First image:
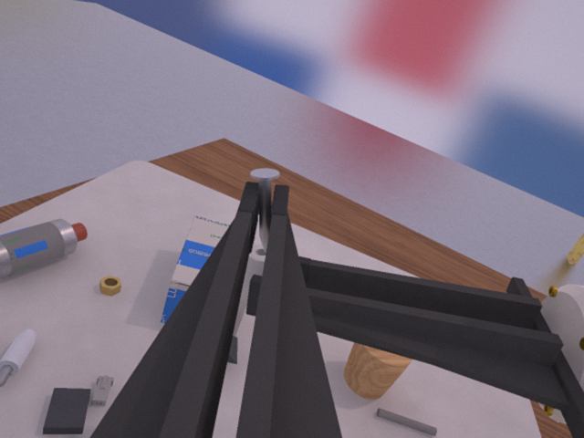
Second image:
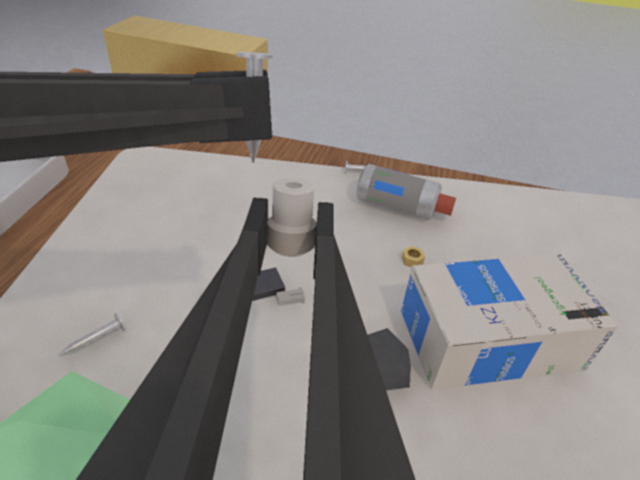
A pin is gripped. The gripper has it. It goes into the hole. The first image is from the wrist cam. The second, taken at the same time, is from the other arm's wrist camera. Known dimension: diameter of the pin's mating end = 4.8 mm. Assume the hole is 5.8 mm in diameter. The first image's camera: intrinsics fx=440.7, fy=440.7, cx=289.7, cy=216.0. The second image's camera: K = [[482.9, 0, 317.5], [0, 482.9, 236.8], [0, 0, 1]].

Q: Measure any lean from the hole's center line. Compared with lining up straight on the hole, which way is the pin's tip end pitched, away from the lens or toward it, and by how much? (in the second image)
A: Toward the lens, 4°

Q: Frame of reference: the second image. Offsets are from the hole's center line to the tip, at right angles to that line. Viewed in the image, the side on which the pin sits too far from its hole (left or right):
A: Left

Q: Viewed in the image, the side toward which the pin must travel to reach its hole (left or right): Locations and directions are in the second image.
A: Right

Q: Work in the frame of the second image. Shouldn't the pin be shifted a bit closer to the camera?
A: No
